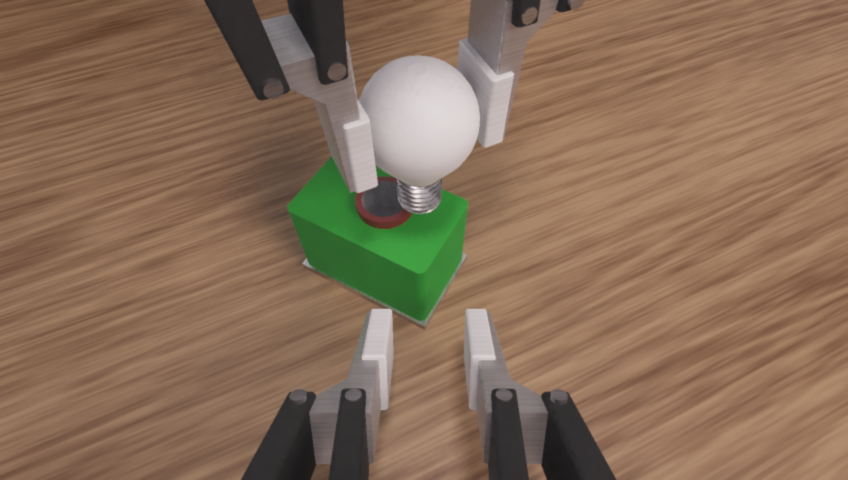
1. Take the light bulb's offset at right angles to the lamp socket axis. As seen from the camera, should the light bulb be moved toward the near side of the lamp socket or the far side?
far
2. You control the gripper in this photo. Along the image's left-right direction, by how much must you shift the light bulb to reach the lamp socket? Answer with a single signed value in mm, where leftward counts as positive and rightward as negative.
+13.8 mm
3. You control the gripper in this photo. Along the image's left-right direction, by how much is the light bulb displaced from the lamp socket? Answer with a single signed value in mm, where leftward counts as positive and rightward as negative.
-13.8 mm
